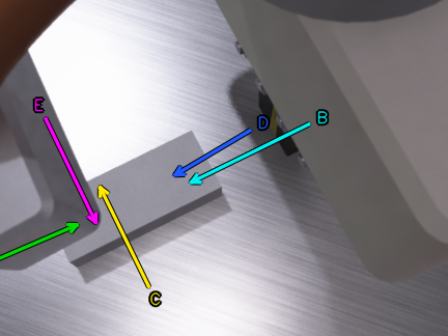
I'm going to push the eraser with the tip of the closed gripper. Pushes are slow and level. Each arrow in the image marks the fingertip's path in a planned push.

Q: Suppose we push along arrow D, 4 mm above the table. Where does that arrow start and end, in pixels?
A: From (250, 130) to (175, 174)

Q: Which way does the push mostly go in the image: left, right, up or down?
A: left

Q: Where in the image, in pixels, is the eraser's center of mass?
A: (134, 199)

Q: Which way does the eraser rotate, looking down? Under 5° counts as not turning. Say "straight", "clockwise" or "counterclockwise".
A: straight
